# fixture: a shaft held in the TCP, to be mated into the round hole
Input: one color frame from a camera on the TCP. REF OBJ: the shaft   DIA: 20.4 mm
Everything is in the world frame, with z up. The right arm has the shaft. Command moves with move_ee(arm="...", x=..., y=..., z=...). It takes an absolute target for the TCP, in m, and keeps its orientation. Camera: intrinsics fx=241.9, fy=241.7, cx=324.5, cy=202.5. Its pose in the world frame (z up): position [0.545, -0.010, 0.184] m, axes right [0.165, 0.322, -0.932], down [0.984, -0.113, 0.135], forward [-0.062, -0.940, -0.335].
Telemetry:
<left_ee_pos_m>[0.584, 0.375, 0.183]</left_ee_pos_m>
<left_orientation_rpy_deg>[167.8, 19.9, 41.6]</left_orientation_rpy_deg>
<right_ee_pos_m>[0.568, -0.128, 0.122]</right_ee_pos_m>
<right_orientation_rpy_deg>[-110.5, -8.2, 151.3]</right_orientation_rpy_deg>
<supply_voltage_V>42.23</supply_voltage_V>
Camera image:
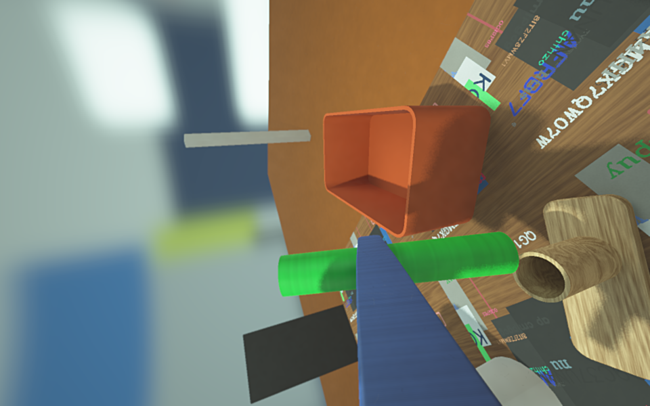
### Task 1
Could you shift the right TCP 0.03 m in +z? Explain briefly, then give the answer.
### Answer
Now at [0.568, -0.128, 0.122]
Move by [0.000, 0.000, 0.030]
x: 0.568 + 0.000 = 0.568
y: -0.128 + 0.000 = -0.128
z: 0.122 + 0.030 = 0.152
Answer: move_ee(arm="right", x=0.568, y=-0.128, z=0.152)
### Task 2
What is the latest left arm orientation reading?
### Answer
[167.8, 19.9, 41.6]
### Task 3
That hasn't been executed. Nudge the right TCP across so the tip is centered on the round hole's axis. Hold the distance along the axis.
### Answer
move_ee(arm="right", x=0.582, y=-0.123, z=0.122)
